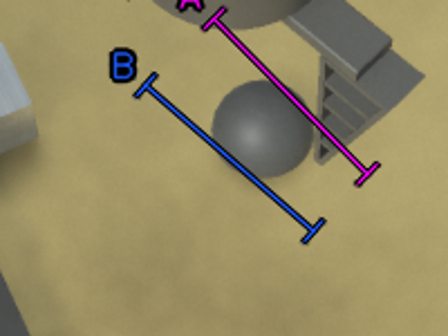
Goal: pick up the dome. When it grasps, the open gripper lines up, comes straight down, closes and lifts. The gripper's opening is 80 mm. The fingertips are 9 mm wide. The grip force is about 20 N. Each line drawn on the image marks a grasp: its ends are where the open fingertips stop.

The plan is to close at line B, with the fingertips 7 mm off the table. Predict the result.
A finger catches its edge, and pushes it aside.
